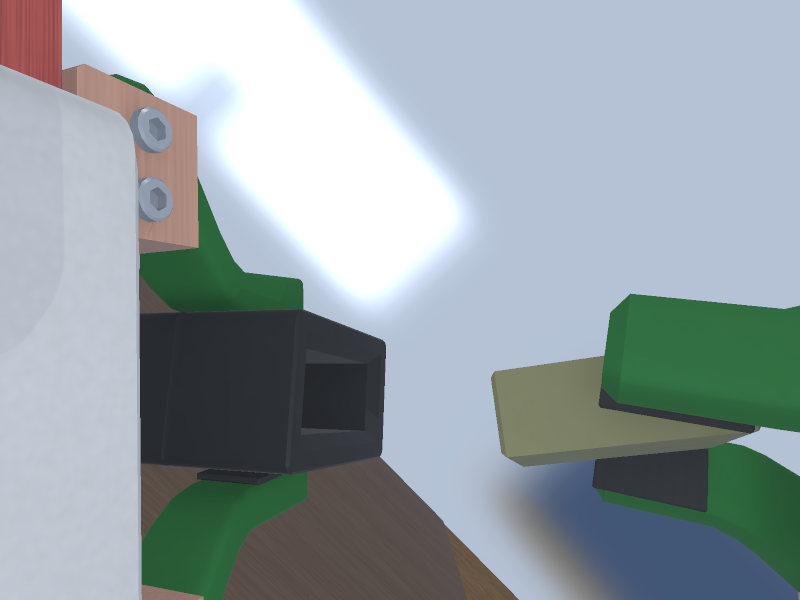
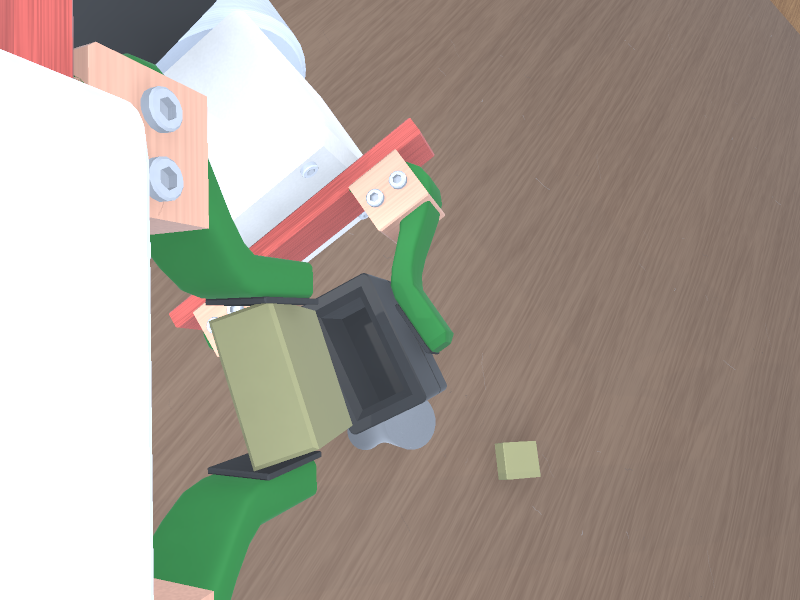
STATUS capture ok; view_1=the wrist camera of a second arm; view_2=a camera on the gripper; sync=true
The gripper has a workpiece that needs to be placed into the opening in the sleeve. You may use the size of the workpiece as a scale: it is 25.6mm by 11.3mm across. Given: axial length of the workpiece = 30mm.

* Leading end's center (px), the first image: [506, 425]
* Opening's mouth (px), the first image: [347, 394]
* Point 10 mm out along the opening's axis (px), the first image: [406, 395]
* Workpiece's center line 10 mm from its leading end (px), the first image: [573, 416]
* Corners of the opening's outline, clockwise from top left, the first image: [313, 347], [377, 363], [374, 431], [307, 435]
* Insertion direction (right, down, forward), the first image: [-0.95, 0.03, 0.31]
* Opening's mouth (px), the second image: [359, 353]
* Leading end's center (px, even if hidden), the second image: [309, 375]
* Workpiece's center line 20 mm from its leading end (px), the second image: [281, 380]
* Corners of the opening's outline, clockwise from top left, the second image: [317, 317], [357, 296], [402, 390], [360, 411]
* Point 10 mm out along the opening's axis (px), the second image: [345, 354]
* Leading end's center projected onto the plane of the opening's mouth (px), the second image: [349, 368]
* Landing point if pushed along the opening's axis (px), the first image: [352, 419]
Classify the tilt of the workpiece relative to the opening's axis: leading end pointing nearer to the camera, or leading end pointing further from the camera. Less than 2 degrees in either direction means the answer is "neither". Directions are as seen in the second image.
Further
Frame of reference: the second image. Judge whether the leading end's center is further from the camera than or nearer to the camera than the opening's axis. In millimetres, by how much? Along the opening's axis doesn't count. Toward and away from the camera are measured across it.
3.1 mm further
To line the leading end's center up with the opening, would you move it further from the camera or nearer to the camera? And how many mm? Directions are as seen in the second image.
3.1 mm nearer
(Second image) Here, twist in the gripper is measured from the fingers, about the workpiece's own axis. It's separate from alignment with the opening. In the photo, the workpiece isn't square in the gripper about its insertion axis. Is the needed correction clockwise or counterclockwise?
Clockwise
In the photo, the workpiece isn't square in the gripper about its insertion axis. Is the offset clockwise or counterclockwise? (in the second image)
Counterclockwise
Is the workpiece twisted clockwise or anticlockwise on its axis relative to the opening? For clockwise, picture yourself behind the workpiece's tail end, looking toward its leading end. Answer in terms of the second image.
Clockwise
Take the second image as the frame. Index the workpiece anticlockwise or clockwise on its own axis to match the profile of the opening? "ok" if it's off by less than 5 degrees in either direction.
Anticlockwise
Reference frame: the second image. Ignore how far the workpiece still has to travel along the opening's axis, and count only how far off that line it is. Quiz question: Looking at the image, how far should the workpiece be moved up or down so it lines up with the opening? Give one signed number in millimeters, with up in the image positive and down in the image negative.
+3.4 mm
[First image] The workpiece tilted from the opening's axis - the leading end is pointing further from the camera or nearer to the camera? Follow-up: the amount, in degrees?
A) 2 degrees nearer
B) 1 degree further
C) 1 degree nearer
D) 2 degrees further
A
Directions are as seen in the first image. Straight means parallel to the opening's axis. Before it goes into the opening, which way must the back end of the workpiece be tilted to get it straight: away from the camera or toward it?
The back end must be tilted 2° toward the camera.
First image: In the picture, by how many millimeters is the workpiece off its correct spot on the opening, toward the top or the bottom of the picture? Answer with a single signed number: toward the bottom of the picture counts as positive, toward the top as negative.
+4.0 mm
